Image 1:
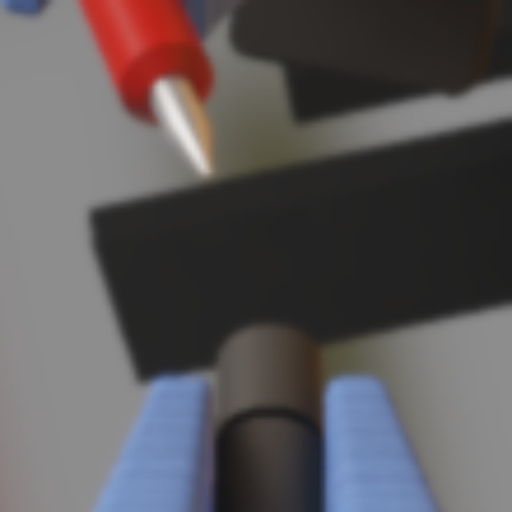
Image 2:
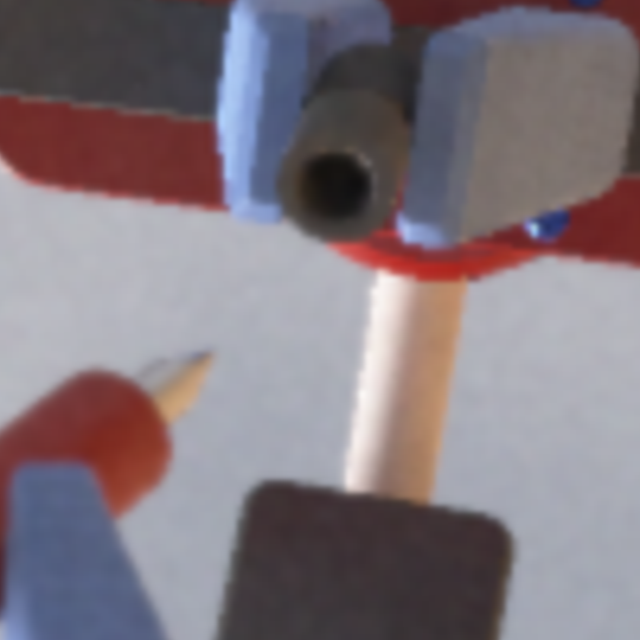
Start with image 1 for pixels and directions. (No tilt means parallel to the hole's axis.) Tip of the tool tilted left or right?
Right
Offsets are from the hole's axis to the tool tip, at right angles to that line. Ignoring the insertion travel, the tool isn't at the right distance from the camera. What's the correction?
Move it farther from the camera.
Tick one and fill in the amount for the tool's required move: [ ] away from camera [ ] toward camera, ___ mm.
Away from camera, 6.8 mm
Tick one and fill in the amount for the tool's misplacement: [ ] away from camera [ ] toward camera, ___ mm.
Toward camera, 6.8 mm
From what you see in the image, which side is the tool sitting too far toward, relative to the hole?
The left
